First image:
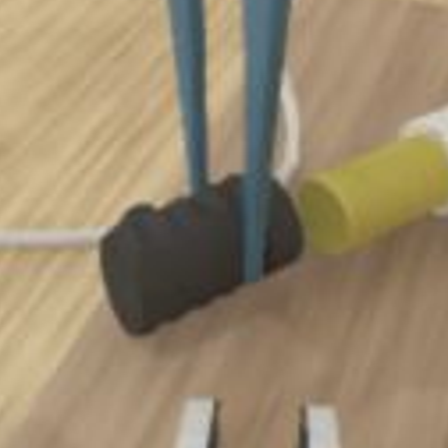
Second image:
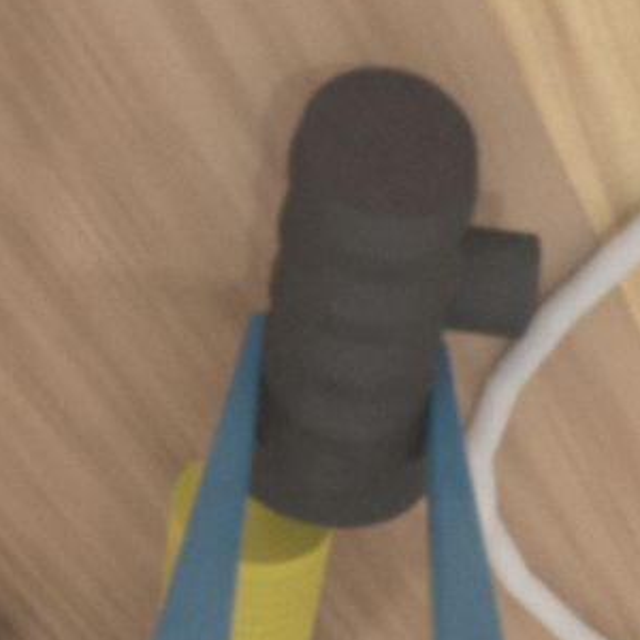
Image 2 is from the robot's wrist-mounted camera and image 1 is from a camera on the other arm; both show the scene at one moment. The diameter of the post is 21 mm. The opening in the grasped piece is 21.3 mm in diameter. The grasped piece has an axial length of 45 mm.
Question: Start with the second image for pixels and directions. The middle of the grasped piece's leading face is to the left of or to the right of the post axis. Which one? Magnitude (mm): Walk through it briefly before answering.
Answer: Leading end at [327, 454], post at [253, 505]
Gap along the axis ≈ 10.3 mm
Pushed straight on, it lands at [315, 513]
Its miss has a component of 62.5 px to the right
Scale that way ≈ 7.84 px/mm
Offset = 62.5 / 7.84 = 8.0 mm
Final answer: 8.0 mm right
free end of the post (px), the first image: [323, 217]
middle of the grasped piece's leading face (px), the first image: [271, 216]
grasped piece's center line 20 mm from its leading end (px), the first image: [206, 246]
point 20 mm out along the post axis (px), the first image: [260, 247]
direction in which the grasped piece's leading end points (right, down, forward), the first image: [0.80, -0.46, 0.38]
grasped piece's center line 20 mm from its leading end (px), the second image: [352, 325]
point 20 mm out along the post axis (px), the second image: [272, 385]
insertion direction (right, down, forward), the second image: [-0.10, 0.74, 0.67]
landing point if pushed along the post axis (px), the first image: [303, 202]

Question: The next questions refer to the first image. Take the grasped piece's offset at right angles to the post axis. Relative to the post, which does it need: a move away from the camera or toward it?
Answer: toward

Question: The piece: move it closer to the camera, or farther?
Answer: Closer
